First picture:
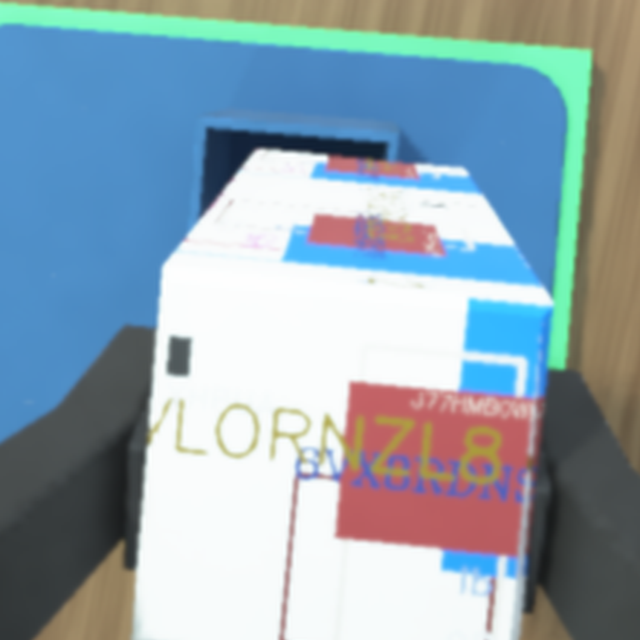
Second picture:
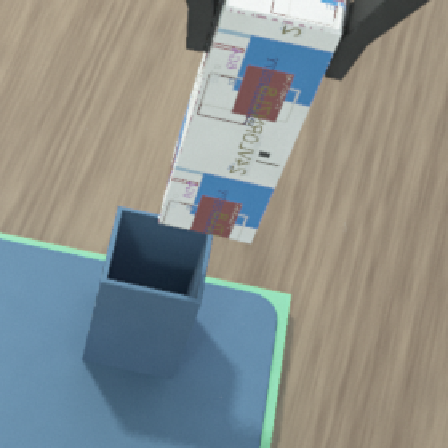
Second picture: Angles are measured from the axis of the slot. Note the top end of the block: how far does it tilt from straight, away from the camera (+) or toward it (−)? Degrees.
-2°
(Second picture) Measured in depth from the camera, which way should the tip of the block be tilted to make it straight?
Toward the camera
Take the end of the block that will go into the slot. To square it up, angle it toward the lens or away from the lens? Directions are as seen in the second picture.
Toward the lens
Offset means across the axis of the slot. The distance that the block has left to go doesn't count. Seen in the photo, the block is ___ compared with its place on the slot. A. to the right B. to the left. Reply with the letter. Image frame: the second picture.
A
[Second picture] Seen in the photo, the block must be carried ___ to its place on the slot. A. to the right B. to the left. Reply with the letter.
B
